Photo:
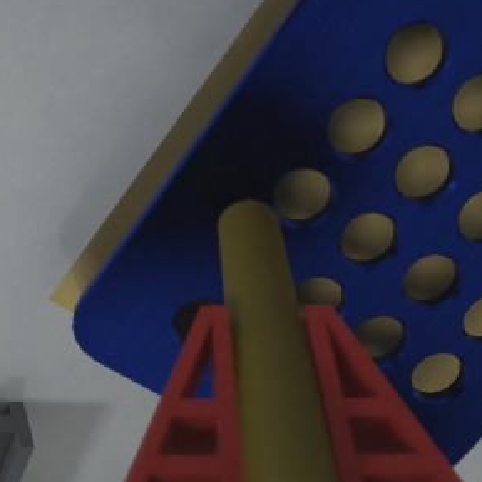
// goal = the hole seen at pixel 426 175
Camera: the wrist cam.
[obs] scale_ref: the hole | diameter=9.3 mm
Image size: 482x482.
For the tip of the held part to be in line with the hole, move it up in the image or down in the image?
up

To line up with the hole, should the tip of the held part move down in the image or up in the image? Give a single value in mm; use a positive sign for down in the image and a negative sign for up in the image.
-5

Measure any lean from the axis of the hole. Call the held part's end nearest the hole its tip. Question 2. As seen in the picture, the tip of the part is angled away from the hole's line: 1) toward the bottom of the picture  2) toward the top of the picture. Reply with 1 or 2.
2

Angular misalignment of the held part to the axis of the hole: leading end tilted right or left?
right

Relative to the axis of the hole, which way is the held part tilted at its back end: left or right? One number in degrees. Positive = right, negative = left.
-4

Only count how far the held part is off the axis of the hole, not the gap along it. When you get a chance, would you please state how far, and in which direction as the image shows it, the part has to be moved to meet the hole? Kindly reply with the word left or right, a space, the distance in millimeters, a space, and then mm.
right 29 mm

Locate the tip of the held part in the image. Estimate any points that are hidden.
(247, 221)

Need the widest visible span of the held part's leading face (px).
46

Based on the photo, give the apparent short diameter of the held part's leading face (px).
38

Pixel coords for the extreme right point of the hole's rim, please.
(455, 174)

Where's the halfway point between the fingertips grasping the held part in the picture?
(263, 323)

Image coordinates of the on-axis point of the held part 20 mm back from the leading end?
(262, 312)

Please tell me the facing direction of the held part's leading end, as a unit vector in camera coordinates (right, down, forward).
[0.02, -0.46, 0.89]

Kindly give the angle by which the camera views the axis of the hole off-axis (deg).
32

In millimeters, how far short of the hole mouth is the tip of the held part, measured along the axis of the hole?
5 mm

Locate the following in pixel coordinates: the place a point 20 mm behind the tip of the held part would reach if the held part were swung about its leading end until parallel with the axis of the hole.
(276, 291)

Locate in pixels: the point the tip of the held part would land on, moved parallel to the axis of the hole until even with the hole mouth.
(242, 207)
